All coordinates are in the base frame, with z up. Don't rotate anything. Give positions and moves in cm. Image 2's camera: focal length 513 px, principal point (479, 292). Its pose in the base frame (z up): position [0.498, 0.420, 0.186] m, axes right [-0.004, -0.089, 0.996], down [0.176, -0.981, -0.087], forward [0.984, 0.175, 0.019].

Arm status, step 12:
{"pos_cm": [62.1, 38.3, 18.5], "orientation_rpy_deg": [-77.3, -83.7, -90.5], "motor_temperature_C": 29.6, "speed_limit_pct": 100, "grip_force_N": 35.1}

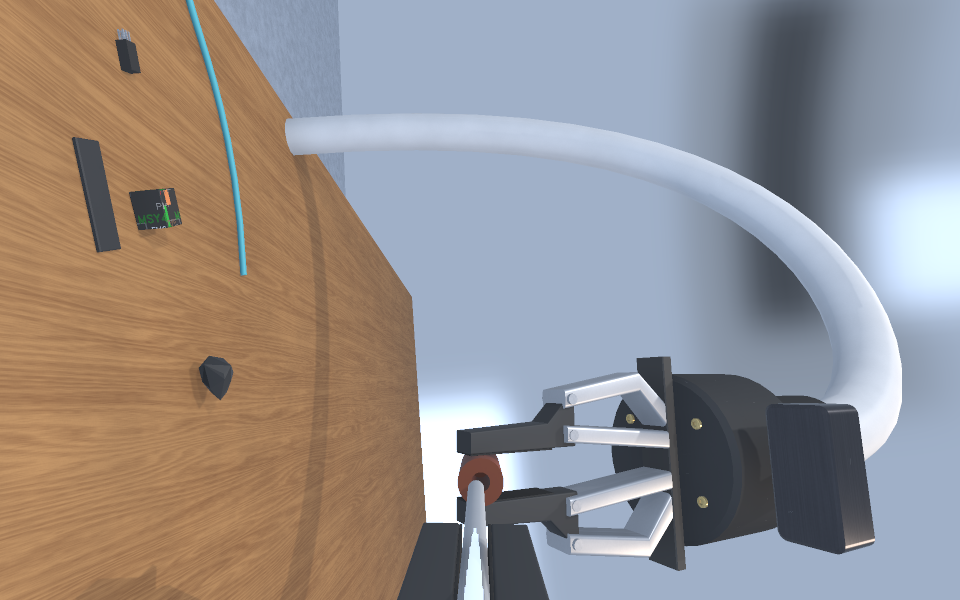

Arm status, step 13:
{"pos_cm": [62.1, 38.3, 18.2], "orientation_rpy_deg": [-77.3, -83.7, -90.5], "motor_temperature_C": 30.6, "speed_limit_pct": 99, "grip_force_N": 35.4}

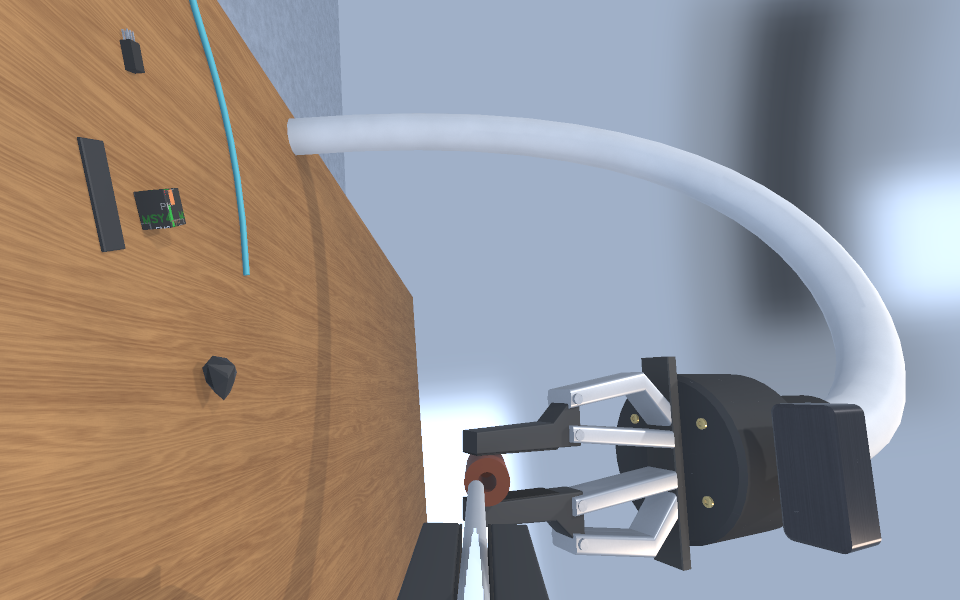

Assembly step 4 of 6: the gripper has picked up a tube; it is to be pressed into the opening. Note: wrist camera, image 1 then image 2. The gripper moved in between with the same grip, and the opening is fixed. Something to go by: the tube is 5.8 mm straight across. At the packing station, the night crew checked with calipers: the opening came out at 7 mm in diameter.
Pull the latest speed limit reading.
99%

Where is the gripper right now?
[62.1, 38.3, 18.2]

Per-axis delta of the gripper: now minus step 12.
[0.0, 0.0, -0.3]
